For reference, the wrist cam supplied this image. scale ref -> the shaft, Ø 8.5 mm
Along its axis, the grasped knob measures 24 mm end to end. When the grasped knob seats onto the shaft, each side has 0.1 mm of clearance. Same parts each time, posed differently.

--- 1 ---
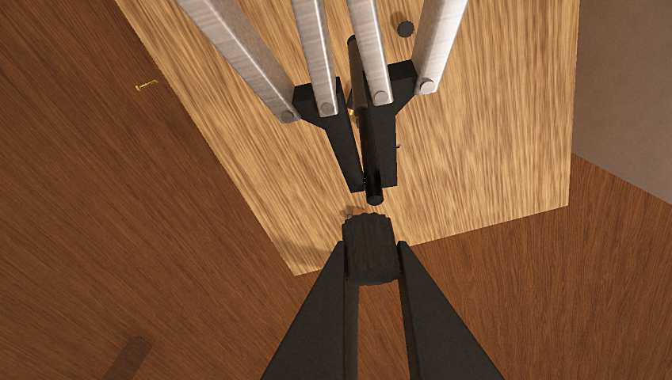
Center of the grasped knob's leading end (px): (366, 225)
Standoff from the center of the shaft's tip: 12 mm

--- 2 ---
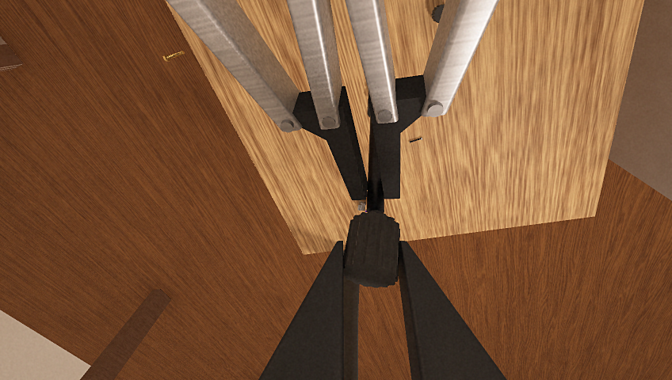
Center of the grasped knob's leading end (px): (374, 226)
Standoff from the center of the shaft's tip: 7 mm

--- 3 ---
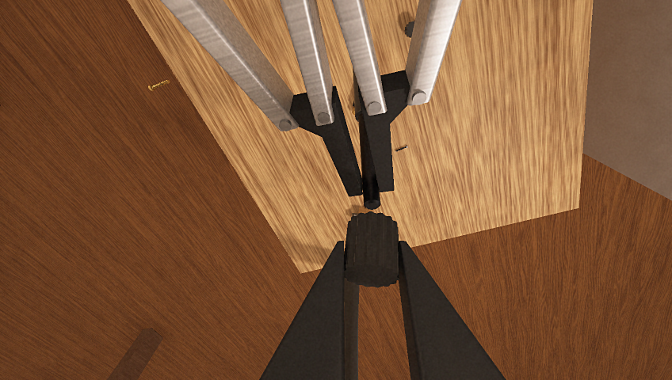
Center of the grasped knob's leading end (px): (372, 226)
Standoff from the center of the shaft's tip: 12 mm

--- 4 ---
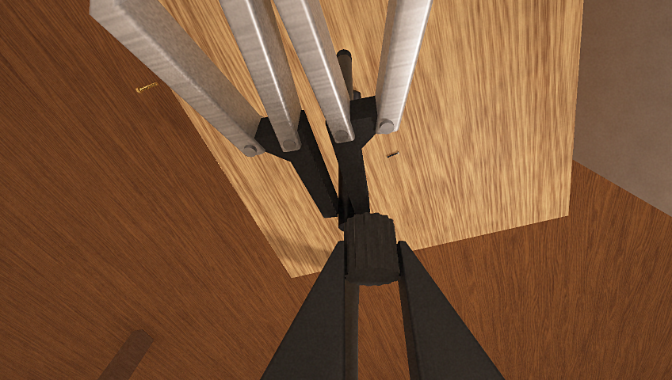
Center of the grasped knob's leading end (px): (368, 225)
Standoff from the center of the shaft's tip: 1 mm

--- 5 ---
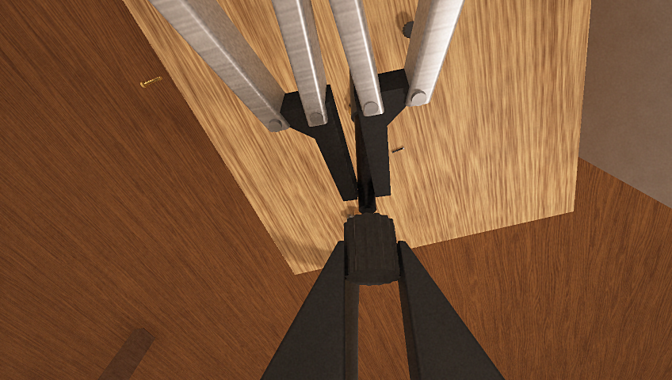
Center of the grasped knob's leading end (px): (368, 225)
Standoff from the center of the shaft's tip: 7 mm

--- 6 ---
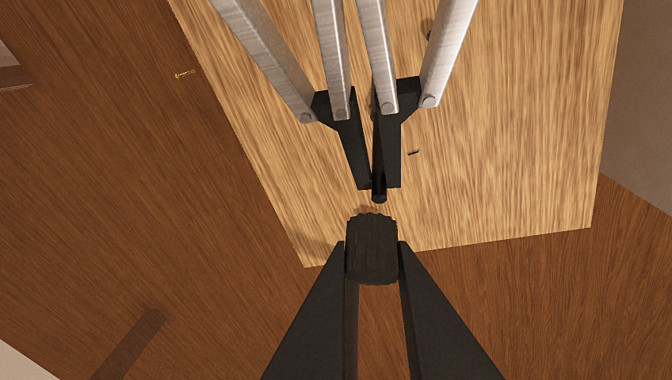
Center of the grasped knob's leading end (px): (371, 225)
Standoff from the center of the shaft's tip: 20 mm
